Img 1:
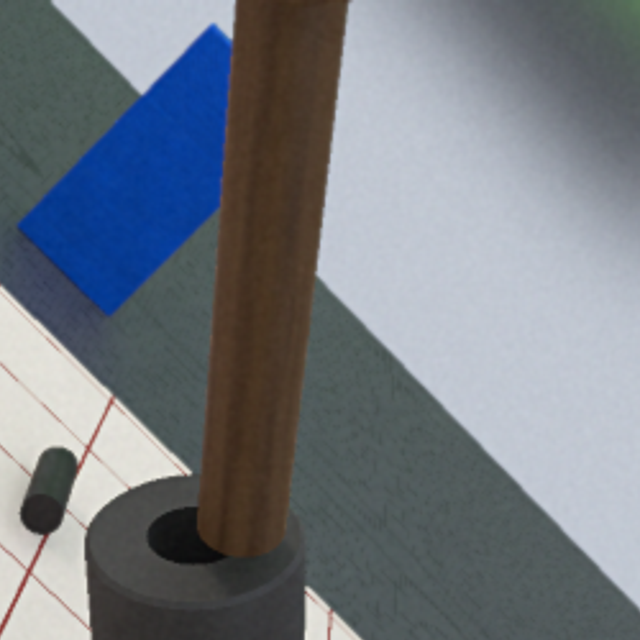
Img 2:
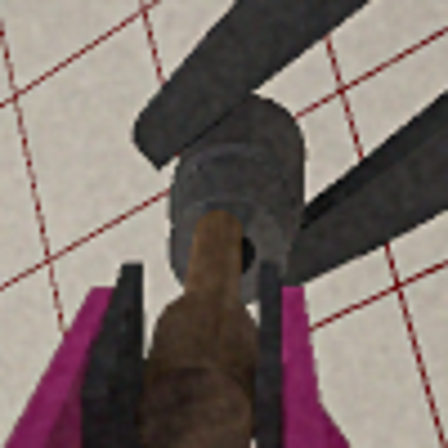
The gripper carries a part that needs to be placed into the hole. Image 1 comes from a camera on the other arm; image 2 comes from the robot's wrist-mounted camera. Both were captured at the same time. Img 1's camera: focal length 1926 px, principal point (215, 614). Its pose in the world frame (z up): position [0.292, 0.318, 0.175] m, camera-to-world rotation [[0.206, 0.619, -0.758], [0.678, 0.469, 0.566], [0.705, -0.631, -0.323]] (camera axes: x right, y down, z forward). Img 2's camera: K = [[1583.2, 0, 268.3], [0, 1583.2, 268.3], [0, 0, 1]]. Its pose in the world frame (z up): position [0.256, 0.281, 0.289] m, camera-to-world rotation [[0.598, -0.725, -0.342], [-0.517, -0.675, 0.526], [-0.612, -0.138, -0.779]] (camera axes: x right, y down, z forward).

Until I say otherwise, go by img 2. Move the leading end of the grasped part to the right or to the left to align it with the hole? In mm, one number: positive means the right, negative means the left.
1.6
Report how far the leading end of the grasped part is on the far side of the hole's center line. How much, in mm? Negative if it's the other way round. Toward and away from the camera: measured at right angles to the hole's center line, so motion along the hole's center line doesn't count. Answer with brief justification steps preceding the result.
Img 2: tip at (218, 234), hole at (228, 253)
Img 1: tip at (241, 526), hole at (195, 535)
Let g be the gap along the axis, d the offset away from img 2's camera, and s the offset to the right in img 2
s ≈ -1.6 mm
In img 2 it looks -2.2 mm out along the axis: 0.4 g + 0.92 d + 0.01 s = -2.2
In img 1 it looks 0.5 mm out along the axis: 0.8 g + 0.47 d - 0.37 s = 0.5
Solving: g = 1.7 mm, d = -3.1 mm
Answer: -3.1
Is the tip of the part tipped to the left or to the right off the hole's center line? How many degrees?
1° left
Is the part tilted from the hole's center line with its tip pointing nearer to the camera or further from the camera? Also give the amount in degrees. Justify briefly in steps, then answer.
If it were straight, the part would be seen about 23° from end-on
It's seen about 15° from end-on
Its rear end leans 23 - 15 = 8° nearer to the camera, so its tip points further from the camera
Answer: 8° further
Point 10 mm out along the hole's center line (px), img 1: (191, 417)
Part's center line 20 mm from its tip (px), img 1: (263, 293)
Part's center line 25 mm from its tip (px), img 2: (211, 290)
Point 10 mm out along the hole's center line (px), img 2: (223, 285)
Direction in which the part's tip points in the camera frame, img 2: [0.00, -0.27, 0.96]
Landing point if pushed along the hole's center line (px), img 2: (219, 229)
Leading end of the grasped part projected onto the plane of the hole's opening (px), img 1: (241, 546)
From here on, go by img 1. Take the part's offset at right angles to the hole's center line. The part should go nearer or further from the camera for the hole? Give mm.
Further, 1.4 mm.
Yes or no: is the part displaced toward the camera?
Yes
